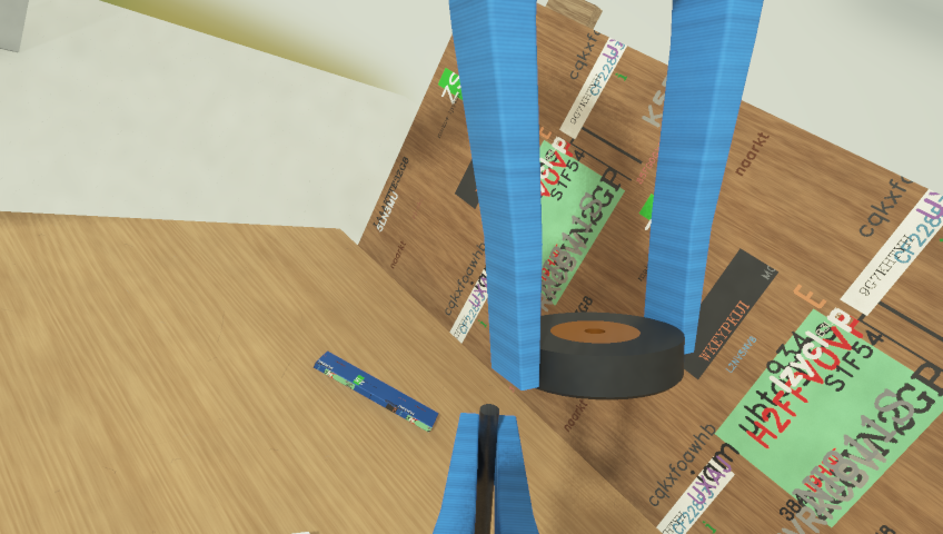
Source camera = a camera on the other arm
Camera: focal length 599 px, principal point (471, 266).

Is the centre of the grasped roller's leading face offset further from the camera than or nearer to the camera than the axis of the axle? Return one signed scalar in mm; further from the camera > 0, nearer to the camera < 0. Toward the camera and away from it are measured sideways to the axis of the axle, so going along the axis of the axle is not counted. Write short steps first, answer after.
Leading end at (594, 370), axle at (489, 409)
Gap along the axis ≈ 4.2 mm
Pushed straight on, it lands at (592, 386)
Its miss has a component of 36.3 px further from the camera
Scale that way ≈ 2.52 px/mm
Offset = 36.3 / 2.52 = 14.4 mm
So: 14.4
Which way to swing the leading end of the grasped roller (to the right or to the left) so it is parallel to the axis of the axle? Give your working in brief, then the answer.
Leading end at (594, 370)
10 mm back along its center line: (594, 327)
If it were straight, that would be at (599, 330)
The difference has a component of 4.7 px to the left
At about 4.62 px/mm, that's 4.7 / 4.62 = 1.0 mm
Its rear end leans asin(1.0 / 10) = 6° that way, so its leading end points to the right
So: Left
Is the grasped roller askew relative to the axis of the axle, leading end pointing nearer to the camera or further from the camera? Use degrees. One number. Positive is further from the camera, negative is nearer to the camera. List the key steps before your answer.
If it were straight, the grasped roller would be seen about 60° from end-on
It's seen about 72° from end-on
Its rear end leans 72 - 60 = 12° further from the camera, so its leading end points nearer to the camera
So: -12
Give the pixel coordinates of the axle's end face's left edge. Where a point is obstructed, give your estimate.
(479, 408)
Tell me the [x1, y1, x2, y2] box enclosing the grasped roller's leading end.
[510, 346, 683, 401]
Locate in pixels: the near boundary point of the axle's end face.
(488, 415)
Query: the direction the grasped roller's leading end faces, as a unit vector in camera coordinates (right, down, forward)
[0.02, 0.99, 0.15]
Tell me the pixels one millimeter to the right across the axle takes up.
4.7
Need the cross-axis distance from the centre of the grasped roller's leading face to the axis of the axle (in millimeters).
26.0 mm
